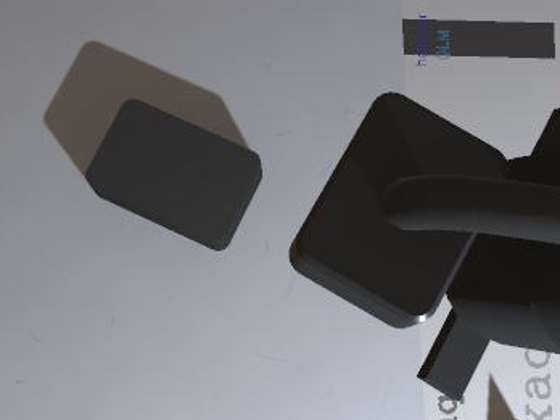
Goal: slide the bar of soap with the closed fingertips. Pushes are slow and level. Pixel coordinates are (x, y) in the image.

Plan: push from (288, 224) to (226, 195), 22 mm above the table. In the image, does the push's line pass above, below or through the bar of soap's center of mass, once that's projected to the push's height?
Through it

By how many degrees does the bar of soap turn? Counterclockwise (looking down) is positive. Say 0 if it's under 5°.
0
